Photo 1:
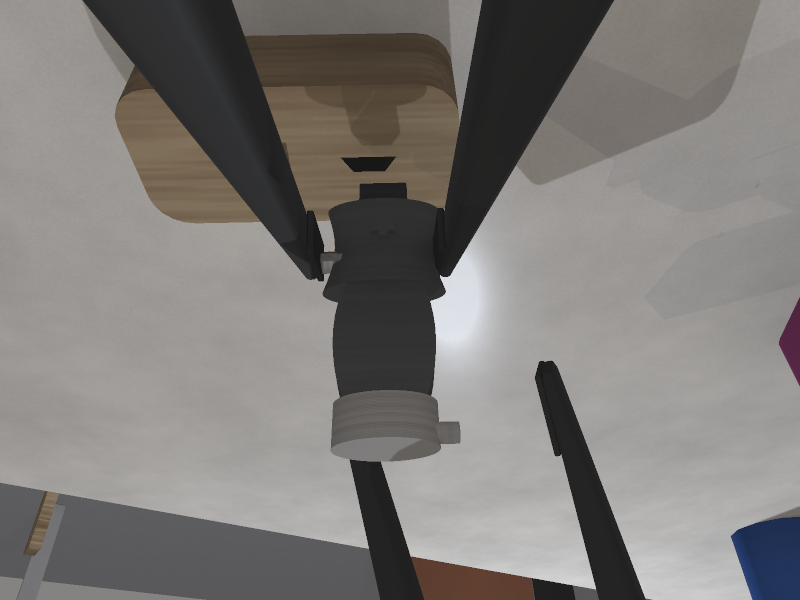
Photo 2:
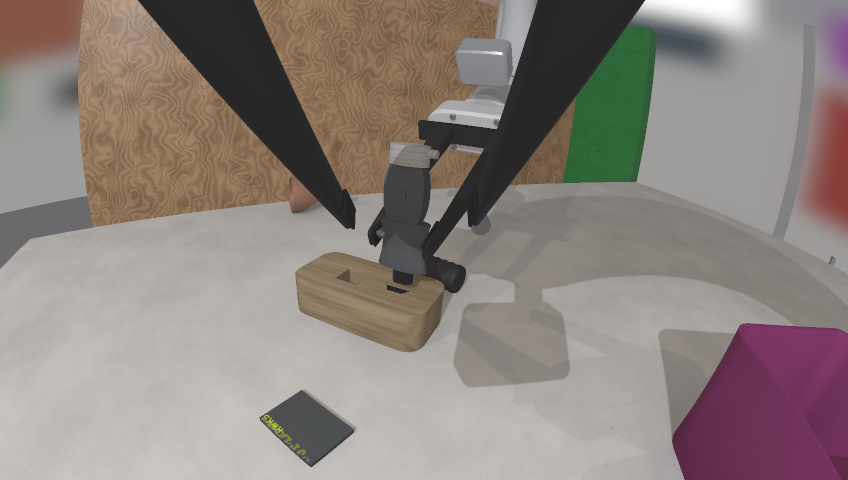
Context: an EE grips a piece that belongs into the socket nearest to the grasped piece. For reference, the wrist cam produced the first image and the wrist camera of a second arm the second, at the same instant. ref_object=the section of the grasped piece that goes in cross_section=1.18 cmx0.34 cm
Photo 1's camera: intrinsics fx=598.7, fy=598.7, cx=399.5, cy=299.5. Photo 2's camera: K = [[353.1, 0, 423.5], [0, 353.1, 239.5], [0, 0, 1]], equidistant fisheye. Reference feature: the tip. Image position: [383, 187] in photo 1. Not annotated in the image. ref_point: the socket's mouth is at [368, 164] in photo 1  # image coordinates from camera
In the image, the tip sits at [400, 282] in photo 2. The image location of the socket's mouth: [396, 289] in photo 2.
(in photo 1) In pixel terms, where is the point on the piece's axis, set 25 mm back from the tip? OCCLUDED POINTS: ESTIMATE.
[384, 261]
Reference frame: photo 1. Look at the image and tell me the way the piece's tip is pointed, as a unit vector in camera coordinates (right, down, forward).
[-0.02, -0.79, 0.62]
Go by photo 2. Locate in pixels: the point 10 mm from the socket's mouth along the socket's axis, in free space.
[396, 273]
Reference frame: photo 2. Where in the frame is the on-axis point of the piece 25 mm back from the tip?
[403, 238]
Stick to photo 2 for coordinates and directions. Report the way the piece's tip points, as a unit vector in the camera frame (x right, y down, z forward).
[-0.08, 0.92, 0.38]
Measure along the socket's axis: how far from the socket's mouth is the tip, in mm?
6.6 mm
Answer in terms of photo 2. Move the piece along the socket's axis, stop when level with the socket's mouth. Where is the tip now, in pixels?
[400, 293]
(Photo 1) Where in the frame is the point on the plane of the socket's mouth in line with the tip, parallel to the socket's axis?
[383, 170]
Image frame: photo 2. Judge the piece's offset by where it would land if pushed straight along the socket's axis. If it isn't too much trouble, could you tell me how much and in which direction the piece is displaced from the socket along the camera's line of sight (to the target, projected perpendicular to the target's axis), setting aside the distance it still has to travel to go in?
3.5 mm toward the camera
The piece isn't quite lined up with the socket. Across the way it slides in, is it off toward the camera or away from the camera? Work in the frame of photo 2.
toward
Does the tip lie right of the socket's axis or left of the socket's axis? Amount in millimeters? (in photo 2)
2.3 mm right
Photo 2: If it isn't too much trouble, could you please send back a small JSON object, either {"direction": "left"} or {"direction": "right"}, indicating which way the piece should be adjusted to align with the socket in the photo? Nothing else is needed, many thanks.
{"direction": "left"}
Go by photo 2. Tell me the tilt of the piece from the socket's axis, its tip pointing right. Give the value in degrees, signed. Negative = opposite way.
0
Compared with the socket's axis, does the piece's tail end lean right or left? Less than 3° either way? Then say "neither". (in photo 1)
neither
